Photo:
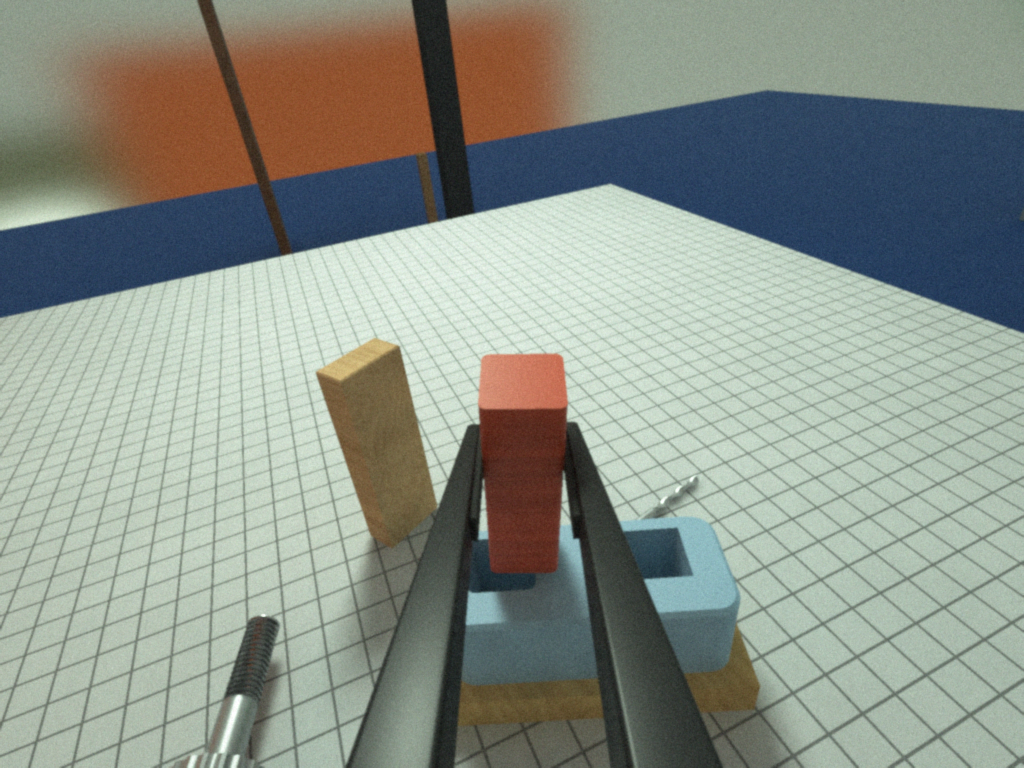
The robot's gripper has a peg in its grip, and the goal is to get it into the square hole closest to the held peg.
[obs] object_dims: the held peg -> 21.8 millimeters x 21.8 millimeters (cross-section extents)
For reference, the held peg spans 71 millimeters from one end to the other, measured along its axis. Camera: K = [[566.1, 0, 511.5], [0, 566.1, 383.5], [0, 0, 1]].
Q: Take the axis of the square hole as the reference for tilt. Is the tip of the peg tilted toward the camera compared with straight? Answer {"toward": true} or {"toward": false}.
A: {"toward": false}
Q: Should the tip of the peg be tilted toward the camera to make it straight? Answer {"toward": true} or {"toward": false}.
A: {"toward": true}
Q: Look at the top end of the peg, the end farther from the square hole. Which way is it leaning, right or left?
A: Right
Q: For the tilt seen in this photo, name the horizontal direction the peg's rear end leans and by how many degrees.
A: Right, 4°
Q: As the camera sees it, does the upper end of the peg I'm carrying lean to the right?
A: Yes
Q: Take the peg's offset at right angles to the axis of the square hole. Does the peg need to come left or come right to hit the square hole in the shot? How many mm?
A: Left, 8 mm
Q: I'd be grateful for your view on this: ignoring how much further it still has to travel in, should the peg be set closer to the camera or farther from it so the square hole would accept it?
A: closer
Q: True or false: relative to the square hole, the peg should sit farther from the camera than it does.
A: False
